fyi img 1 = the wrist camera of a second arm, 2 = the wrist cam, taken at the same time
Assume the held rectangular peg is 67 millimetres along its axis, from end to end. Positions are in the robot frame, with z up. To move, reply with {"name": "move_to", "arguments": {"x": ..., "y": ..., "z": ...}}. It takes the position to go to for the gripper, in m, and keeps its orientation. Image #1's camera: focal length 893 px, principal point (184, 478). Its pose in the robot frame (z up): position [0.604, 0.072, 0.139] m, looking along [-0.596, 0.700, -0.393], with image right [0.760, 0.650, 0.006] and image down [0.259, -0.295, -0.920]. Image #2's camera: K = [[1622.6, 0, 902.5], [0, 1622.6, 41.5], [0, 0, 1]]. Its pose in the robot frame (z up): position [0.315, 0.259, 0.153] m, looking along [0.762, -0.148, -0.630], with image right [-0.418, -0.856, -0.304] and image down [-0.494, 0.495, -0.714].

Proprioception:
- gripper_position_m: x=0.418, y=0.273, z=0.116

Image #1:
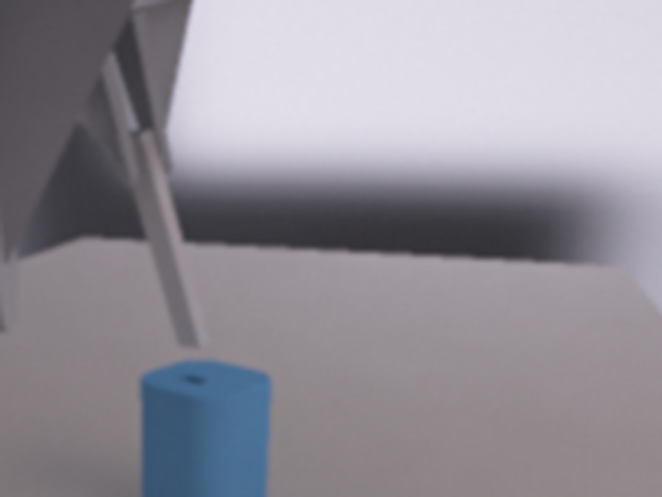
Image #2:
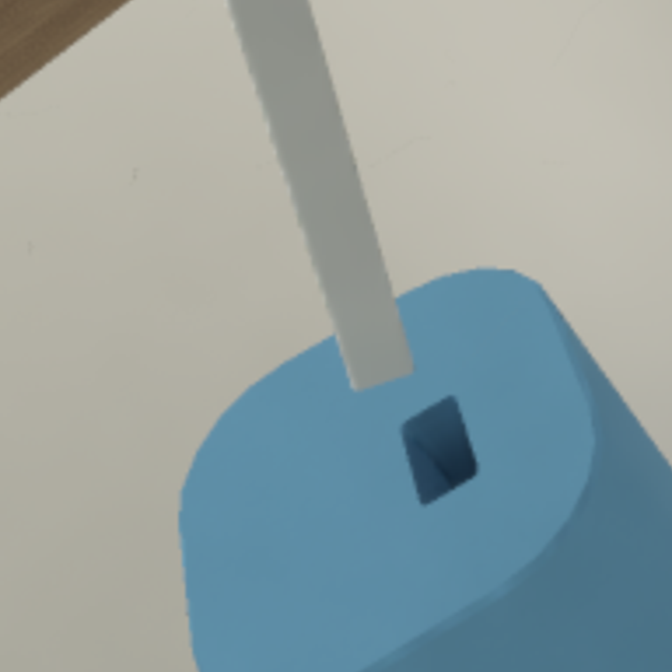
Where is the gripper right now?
x=0.418, y=0.273, z=0.116
